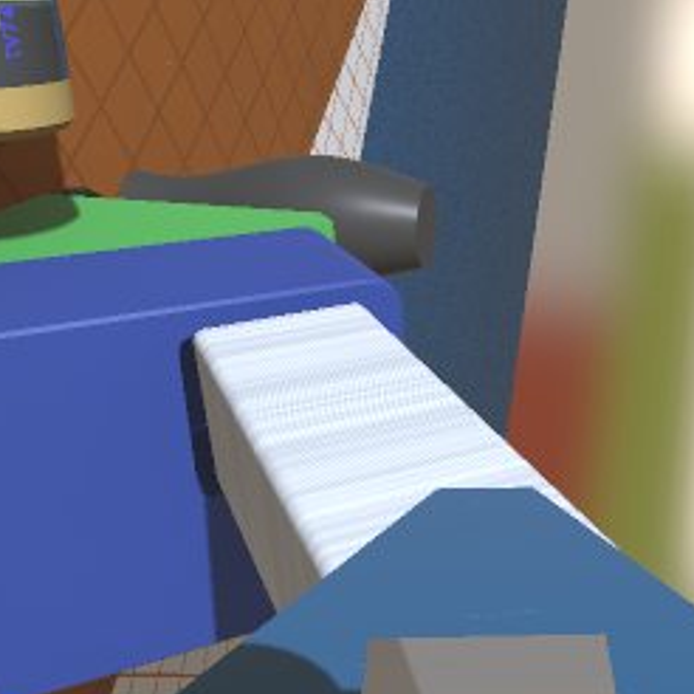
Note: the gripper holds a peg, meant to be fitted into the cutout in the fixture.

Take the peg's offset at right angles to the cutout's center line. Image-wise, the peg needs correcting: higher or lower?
Lower

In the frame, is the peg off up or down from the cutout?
up

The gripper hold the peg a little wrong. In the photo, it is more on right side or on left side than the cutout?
Right side

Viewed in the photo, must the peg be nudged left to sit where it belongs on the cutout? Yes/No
Yes

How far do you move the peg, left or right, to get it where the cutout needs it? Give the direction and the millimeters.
2.5 mm left

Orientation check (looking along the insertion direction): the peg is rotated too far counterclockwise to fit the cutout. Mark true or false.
True

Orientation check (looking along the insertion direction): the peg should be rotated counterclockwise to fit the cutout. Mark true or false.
False

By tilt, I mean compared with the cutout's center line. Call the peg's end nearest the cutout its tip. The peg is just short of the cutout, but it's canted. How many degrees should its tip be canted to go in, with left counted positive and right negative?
+3°
